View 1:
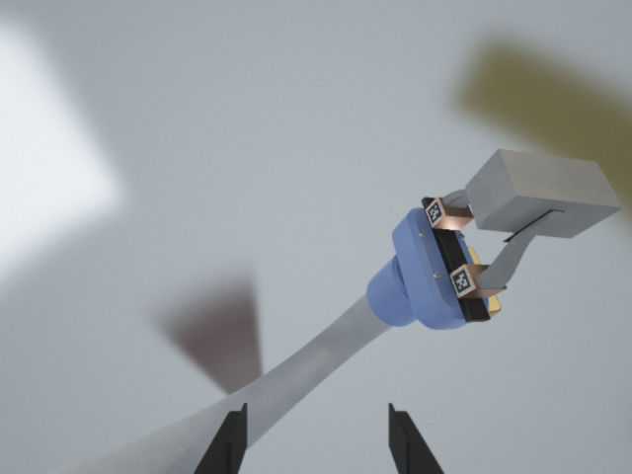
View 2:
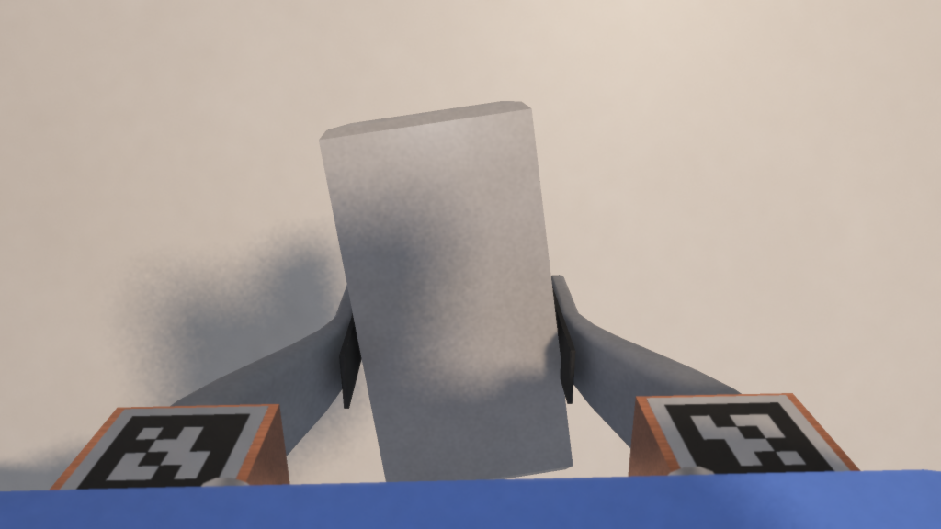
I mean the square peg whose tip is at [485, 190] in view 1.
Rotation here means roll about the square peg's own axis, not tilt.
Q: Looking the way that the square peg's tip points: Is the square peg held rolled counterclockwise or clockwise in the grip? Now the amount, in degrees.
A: counterclockwise, 2 deg

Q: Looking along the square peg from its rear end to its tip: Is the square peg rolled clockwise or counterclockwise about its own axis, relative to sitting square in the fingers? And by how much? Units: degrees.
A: counterclockwise, 2 deg

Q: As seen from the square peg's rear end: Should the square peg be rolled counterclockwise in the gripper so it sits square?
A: no
